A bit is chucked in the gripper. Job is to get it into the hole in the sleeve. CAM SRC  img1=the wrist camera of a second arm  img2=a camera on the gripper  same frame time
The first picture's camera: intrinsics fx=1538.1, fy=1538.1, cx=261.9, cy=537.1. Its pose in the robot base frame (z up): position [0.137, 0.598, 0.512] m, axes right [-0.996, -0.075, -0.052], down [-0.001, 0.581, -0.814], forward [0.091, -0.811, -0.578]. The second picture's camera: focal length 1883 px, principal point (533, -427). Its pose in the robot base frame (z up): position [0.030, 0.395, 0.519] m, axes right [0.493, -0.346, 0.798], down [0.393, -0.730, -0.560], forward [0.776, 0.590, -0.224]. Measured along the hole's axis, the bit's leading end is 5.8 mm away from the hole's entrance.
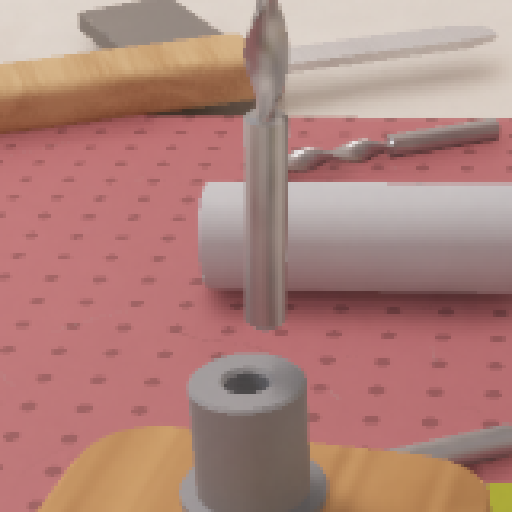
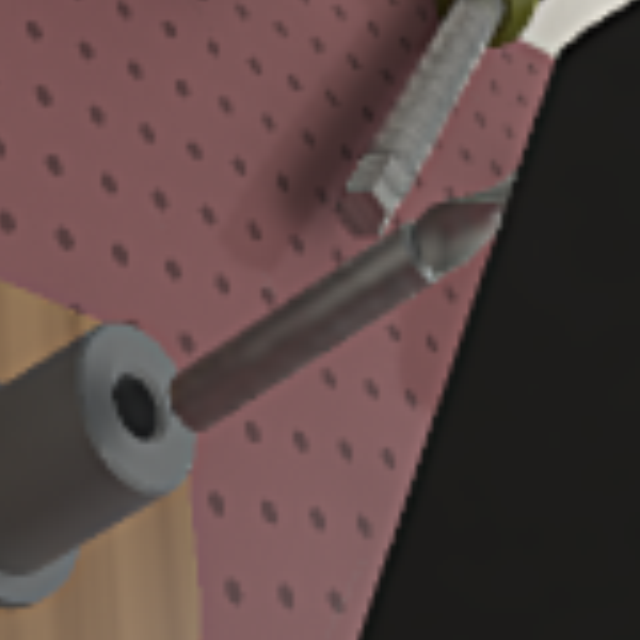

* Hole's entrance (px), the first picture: (246, 380)
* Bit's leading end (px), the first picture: (265, 322)
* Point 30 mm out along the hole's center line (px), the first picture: (229, 124)
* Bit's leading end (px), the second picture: (187, 404)
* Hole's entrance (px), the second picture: (140, 403)
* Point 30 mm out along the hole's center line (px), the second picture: (441, 218)
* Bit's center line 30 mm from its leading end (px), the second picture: (487, 208)
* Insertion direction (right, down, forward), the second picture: [-0.80, 0.56, 0.22]
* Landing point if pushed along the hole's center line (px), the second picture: (129, 439)
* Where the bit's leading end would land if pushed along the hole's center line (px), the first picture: (268, 367)
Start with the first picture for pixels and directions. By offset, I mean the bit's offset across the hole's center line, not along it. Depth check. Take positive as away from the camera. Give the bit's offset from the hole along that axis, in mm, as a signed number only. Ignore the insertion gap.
+2.6
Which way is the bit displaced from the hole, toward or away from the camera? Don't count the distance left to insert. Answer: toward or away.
away
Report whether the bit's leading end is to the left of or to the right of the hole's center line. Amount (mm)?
Right, 2.5 mm
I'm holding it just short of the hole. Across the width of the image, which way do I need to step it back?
To the left.
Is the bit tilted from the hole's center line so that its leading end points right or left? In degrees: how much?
Left, 3 deg
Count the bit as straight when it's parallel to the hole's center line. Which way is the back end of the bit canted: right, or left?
It's canted right.
